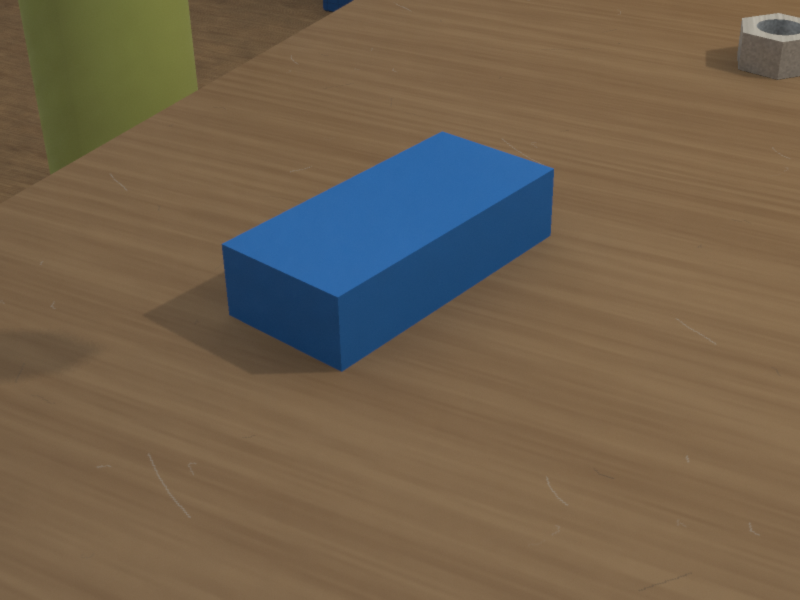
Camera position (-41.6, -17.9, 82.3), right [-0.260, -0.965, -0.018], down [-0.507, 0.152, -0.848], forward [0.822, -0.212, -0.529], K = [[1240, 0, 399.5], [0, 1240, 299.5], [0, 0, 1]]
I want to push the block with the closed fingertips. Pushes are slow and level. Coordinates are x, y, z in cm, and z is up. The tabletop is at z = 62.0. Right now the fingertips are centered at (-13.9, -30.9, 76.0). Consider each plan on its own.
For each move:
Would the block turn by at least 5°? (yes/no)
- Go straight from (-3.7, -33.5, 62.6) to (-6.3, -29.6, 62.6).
no
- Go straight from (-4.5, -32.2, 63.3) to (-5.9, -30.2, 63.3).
no
